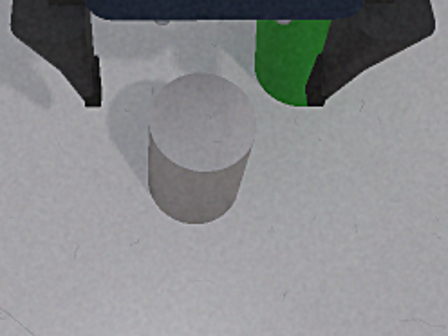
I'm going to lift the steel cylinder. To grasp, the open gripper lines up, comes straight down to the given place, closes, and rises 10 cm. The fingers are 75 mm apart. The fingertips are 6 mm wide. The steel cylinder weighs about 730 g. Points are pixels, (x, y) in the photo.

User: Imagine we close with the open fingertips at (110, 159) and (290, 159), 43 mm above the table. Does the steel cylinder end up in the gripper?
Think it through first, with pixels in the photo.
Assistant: Way in: clear.
The fingers overlap it by 22 mm from their tips.
Width at the pads: 41 mm
Once gripped, the pads press on it about 10° from head-on.
Weight: about 730 g
Center of mass: (197, 152), 8 mm horizontally from the middle of where it's gripped
The pads can hold that.
Answer: Yes
